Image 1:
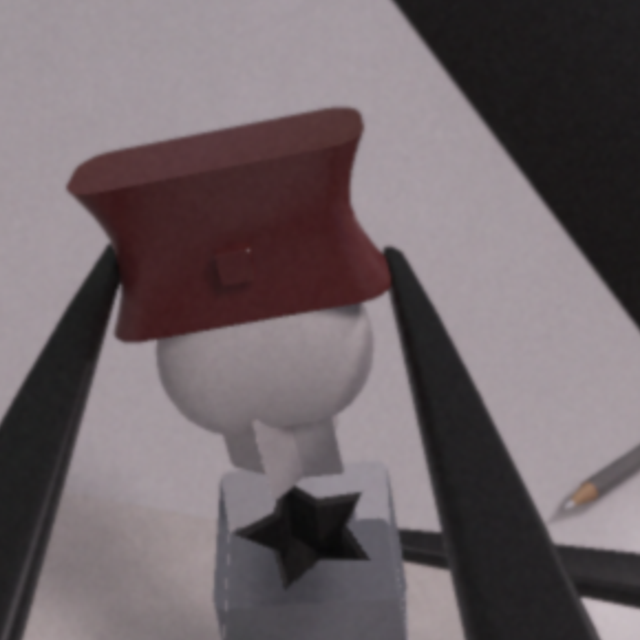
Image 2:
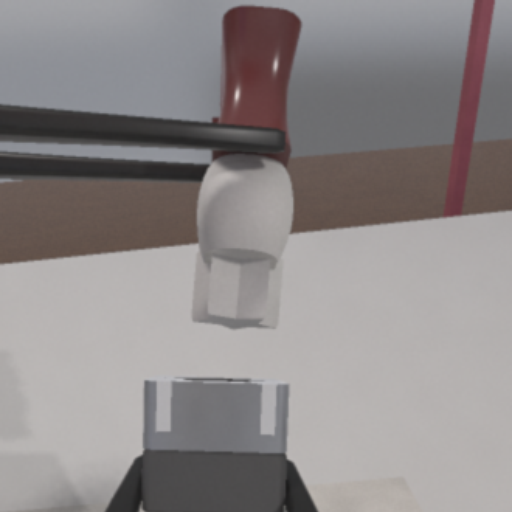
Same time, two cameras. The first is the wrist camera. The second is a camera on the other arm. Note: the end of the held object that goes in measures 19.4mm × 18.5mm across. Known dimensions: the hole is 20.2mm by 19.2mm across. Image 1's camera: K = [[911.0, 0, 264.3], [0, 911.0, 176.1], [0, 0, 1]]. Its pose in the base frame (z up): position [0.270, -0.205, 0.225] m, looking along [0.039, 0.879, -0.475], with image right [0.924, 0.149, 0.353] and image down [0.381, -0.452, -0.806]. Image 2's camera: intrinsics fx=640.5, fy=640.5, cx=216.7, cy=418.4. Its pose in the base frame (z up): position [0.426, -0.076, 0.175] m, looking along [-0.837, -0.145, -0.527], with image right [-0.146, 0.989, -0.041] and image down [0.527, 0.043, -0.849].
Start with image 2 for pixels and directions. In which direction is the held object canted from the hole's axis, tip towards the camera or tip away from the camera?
towards
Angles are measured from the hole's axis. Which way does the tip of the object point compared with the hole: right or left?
Left
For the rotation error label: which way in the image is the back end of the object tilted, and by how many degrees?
Right, 3°
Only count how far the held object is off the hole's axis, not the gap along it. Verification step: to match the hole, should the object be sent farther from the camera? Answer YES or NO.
NO
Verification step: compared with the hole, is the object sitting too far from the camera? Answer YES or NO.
YES
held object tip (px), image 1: (292, 457)
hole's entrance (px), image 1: (306, 528)
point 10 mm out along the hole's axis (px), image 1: (301, 484)
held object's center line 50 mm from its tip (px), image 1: (223, 184)
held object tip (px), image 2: (234, 322)
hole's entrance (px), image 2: (216, 379)
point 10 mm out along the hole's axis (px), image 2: (218, 333)
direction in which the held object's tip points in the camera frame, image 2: [-0.08, 1.00, -0.02]
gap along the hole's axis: 12.4 mm
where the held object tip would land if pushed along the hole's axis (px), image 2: (233, 379)
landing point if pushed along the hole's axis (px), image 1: (298, 512)
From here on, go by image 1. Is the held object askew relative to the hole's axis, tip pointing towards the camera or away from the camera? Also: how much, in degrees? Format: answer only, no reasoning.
towards, 4°
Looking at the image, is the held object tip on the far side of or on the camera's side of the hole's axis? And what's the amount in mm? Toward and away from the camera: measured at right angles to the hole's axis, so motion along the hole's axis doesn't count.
far side, 3.6 mm
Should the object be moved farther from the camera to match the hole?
No
